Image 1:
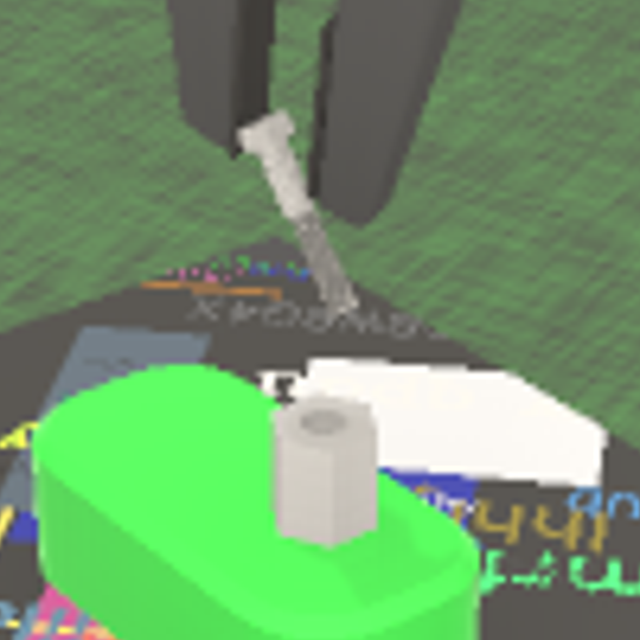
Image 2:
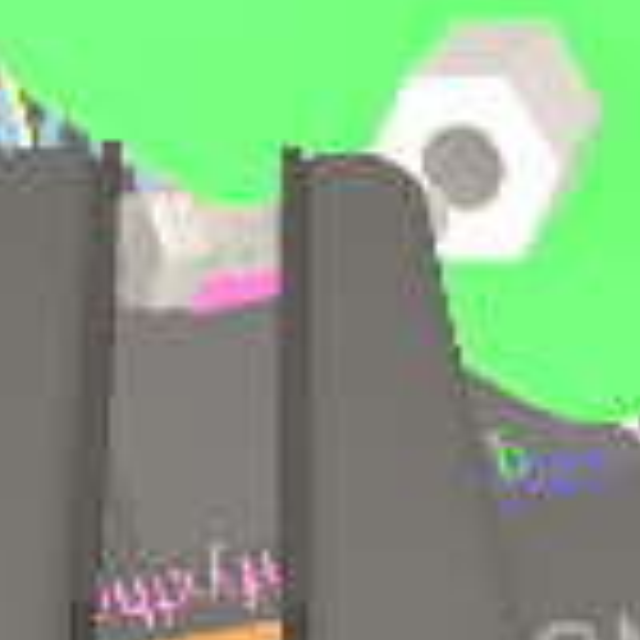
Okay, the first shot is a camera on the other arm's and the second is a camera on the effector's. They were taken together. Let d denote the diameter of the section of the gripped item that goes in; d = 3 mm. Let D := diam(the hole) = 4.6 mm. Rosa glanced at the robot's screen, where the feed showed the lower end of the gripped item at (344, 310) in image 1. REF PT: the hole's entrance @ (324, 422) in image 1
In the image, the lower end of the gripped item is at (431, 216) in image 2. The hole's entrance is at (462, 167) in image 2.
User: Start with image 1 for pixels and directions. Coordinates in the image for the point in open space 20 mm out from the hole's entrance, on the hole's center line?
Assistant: (324, 229)
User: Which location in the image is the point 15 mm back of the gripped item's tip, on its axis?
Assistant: (277, 158)
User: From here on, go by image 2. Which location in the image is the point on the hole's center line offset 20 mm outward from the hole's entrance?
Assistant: (356, 301)
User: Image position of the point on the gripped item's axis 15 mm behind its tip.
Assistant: (198, 245)
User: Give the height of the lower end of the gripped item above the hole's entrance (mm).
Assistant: 12 mm
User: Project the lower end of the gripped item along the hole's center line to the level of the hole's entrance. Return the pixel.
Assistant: (488, 144)
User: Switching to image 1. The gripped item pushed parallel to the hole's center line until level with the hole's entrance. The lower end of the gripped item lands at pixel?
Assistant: (344, 419)
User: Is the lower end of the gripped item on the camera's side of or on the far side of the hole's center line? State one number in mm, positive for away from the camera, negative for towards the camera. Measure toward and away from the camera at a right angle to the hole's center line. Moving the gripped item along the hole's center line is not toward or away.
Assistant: 1
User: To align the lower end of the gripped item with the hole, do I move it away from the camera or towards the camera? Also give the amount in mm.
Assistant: Towards, 1 mm
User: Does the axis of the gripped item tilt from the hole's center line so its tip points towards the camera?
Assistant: Yes
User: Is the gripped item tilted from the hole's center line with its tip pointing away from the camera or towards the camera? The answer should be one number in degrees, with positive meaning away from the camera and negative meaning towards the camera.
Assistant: -23
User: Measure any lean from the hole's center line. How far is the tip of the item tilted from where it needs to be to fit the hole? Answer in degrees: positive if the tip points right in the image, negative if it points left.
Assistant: +24°
